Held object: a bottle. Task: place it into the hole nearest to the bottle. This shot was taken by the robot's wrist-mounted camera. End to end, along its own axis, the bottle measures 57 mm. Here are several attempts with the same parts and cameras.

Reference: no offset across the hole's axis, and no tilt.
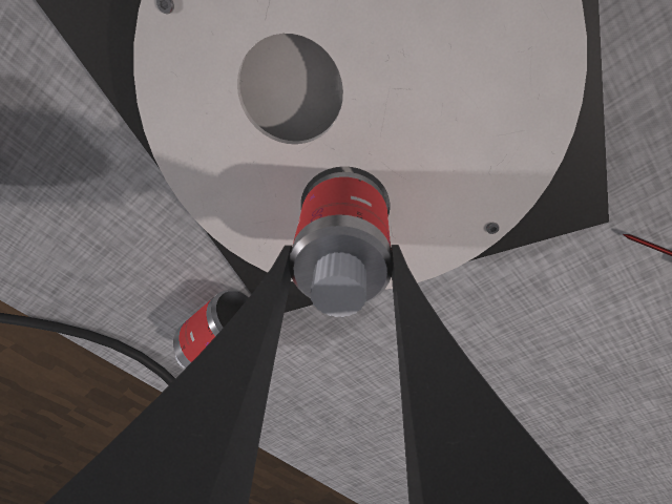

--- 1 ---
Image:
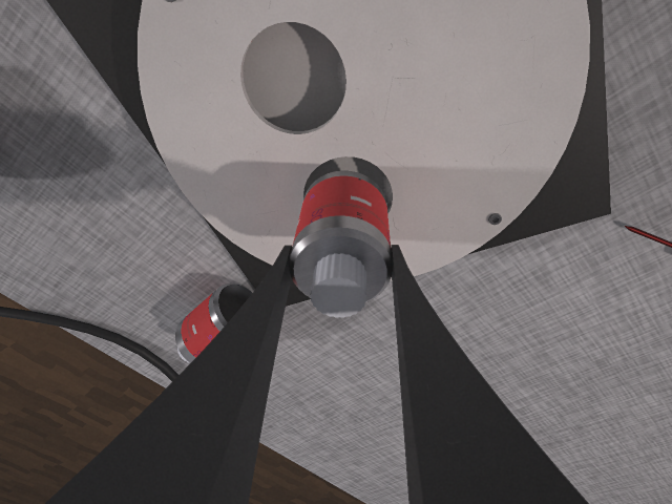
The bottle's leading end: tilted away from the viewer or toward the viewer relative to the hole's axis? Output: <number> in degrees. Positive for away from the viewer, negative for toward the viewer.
-1.4
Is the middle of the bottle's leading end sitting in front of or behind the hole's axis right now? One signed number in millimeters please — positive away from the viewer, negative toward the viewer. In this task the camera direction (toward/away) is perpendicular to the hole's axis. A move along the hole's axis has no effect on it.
2.3
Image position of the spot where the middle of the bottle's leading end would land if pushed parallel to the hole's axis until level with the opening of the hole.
(345,203)
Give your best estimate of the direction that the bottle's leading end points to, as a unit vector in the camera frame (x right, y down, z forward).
[0.06, -0.60, 0.80]

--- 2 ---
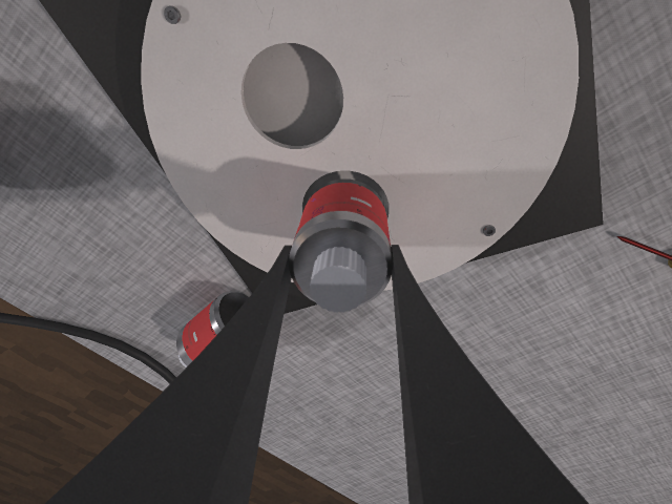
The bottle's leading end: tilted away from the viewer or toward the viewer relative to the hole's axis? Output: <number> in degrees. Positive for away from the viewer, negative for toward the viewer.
7.0
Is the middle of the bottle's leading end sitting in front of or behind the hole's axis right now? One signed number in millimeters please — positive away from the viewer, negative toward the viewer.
0.8
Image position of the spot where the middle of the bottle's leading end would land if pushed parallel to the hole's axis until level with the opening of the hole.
(345,212)
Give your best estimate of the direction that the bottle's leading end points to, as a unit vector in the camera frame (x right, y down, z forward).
[0.06, -0.47, 0.88]
